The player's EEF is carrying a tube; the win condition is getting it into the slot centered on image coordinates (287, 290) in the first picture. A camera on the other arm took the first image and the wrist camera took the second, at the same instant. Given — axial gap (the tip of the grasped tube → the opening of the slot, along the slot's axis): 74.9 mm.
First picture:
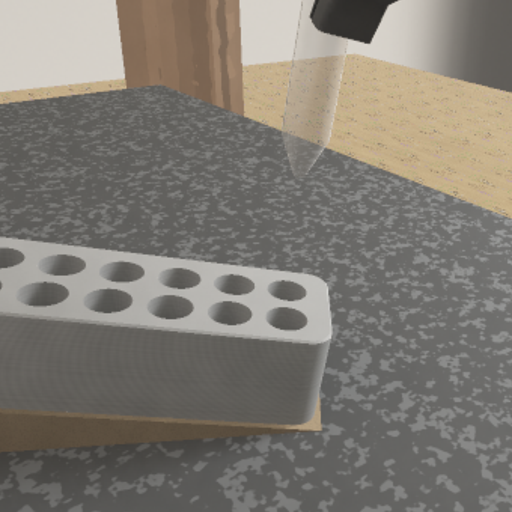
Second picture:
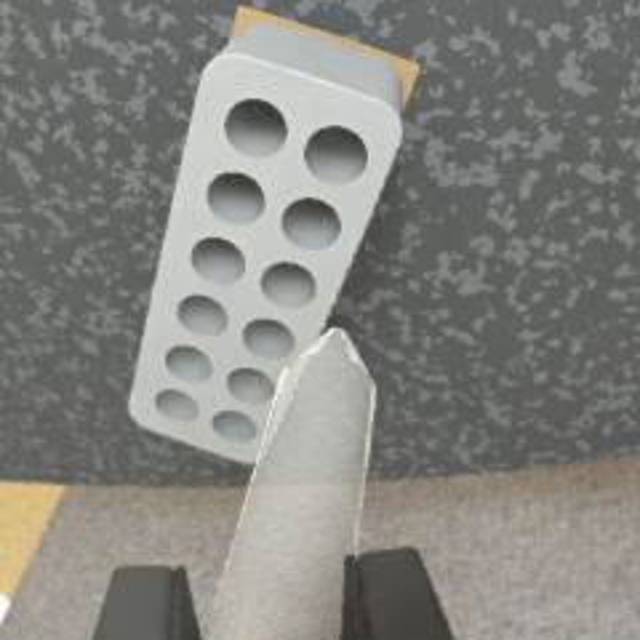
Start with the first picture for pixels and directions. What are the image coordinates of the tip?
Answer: [298, 175]
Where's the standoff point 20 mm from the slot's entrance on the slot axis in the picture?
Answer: [293, 255]
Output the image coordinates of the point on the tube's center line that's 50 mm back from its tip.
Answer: [320, 50]
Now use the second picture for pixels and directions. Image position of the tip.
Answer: [336, 337]
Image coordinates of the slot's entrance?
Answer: [255, 128]
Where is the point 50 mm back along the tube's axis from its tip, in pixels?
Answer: [298, 531]
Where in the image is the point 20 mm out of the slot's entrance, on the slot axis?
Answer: [241, 154]
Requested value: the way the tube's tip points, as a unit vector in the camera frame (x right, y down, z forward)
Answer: [0.25, -0.54, 0.81]
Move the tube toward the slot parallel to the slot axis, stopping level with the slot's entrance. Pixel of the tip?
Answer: [361, 185]
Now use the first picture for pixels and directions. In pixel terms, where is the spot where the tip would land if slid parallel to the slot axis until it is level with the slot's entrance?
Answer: [272, 330]
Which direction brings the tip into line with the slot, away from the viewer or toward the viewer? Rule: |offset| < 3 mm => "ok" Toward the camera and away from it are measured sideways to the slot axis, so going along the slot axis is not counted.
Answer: away
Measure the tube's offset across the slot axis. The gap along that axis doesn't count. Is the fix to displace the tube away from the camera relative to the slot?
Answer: Yes
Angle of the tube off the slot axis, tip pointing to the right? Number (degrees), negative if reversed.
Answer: 0
